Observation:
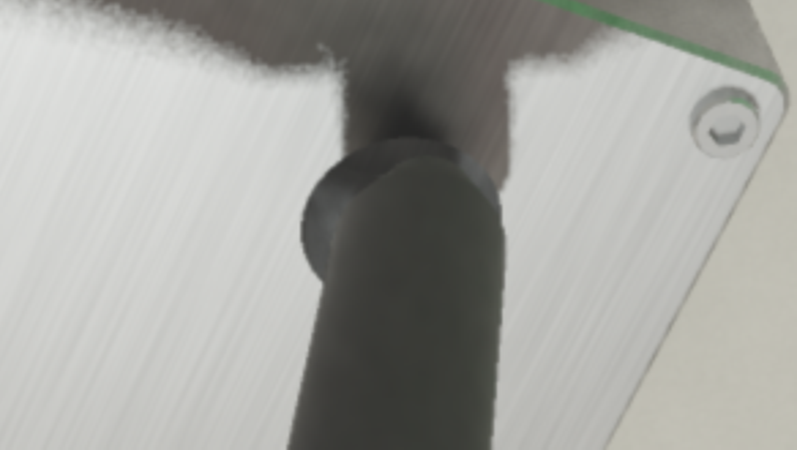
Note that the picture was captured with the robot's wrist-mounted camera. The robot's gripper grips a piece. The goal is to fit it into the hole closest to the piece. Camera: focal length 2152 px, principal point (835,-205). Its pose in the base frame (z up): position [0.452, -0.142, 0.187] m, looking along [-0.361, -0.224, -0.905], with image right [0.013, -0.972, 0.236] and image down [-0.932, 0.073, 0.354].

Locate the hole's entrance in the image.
(402,225)

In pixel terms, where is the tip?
(427,196)

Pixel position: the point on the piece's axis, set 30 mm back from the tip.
(396,408)

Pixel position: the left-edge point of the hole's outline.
(300,240)

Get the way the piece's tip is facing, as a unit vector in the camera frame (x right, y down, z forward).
[-0.10, -0.33, 0.94]

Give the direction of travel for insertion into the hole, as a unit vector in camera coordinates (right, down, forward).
[-0.24, -0.35, 0.90]

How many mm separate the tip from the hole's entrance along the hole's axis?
1.8 mm

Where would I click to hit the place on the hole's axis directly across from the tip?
(403,236)

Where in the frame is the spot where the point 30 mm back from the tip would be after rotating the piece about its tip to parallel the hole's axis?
(454,414)

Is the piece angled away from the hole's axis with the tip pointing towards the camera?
no

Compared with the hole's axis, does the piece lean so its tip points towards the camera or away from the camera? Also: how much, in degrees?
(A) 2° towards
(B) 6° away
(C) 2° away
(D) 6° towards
C

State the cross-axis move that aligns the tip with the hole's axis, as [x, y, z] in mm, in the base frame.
[-3.7, 2.2, 0.0]

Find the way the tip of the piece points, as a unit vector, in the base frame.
[-0.03, -0.13, -0.99]

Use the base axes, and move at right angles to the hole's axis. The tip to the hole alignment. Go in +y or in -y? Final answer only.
+y

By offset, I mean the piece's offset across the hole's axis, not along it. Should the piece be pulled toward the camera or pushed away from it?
pushed
